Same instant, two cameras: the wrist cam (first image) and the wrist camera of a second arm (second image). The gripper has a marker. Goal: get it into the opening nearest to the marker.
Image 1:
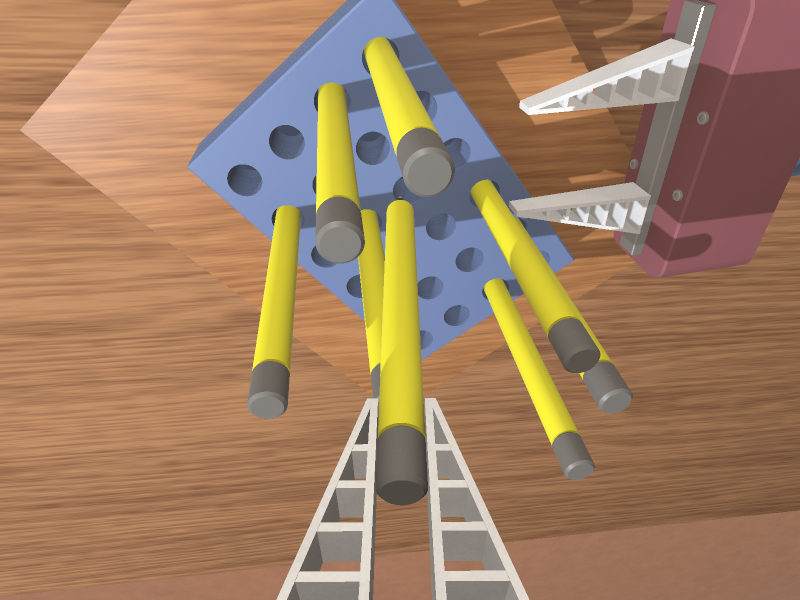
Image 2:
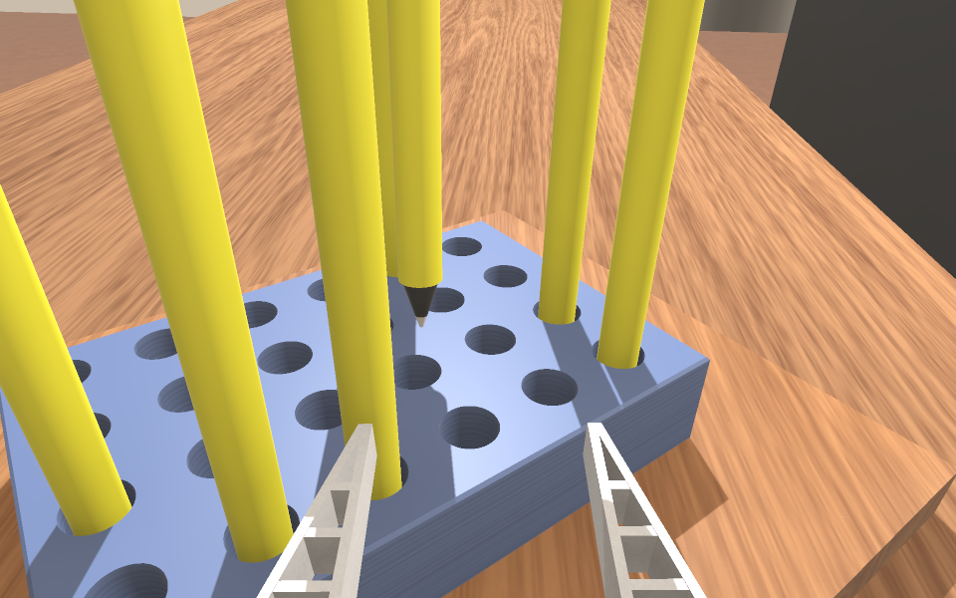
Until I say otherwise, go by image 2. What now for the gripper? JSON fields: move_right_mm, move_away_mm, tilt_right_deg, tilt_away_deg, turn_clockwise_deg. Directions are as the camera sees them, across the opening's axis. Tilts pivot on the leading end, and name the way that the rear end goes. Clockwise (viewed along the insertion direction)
{"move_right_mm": -2.6, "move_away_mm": -5.3, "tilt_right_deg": -1, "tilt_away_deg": -7, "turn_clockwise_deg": 0}
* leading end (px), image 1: [400, 197]
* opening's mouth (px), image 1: [408, 190]
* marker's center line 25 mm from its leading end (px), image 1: [400, 224]
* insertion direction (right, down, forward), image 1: [-0.12, -0.59, 0.79]
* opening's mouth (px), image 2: [413, 371]
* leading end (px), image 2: [421, 326]
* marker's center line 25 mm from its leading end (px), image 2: [419, 240]
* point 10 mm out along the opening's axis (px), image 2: [412, 342]
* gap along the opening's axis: 11.5 mm
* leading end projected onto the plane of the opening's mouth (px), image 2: [422, 359]
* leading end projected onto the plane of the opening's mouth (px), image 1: [397, 187]
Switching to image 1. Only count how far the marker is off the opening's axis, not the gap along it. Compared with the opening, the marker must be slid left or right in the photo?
Right
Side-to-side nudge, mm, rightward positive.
4.9 mm
